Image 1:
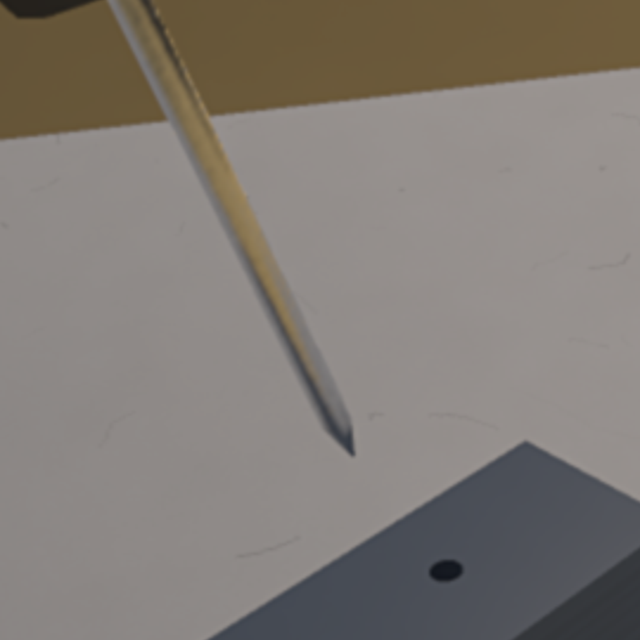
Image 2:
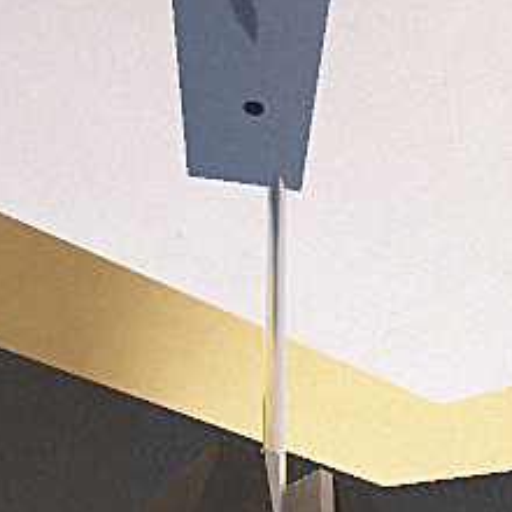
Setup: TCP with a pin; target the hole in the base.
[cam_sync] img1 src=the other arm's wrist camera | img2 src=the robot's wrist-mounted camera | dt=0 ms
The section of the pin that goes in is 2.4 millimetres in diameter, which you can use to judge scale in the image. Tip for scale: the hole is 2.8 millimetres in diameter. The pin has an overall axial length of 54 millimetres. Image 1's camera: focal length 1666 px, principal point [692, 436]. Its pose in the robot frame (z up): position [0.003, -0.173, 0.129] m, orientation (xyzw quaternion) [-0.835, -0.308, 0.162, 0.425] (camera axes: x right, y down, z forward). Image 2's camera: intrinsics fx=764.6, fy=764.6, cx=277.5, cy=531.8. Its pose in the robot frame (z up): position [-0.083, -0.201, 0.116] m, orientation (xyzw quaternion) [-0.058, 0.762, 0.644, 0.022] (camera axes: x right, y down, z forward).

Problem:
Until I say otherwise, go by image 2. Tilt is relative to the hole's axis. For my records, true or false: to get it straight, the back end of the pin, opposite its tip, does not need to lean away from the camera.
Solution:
False
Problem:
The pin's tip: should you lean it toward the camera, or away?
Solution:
toward
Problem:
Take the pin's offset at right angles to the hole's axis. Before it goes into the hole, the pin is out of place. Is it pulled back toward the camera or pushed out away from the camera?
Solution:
Pulled back
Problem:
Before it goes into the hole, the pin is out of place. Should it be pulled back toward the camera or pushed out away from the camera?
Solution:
Pushed out
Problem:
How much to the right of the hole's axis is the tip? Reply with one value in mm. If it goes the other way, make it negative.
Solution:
+4
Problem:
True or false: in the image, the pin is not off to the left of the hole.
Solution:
True
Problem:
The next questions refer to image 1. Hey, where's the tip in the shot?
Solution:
[353, 455]
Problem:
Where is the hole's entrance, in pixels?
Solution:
[446, 570]
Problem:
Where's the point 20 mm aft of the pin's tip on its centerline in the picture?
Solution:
[248, 241]
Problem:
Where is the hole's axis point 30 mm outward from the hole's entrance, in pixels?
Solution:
[404, 235]
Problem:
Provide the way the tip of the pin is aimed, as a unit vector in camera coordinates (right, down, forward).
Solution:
[0.21, 0.72, 0.66]
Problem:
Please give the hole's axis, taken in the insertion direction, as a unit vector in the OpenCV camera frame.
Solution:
[0.01, 0.81, 0.59]
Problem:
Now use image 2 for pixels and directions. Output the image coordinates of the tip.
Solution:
[277, 172]
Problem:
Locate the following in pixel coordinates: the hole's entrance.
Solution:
[253, 108]
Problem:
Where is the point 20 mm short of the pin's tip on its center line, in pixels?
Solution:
[275, 304]
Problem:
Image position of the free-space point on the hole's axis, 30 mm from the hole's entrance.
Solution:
[226, 321]
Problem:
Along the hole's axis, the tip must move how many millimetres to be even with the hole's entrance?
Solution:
12 mm
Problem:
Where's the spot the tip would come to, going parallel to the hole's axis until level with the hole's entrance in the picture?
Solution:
[287, 90]
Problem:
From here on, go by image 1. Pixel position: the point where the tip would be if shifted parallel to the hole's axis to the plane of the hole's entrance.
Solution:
[372, 574]
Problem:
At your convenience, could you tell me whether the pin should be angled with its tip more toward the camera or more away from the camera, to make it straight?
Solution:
Toward
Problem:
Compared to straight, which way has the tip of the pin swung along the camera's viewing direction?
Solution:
Away from the camera
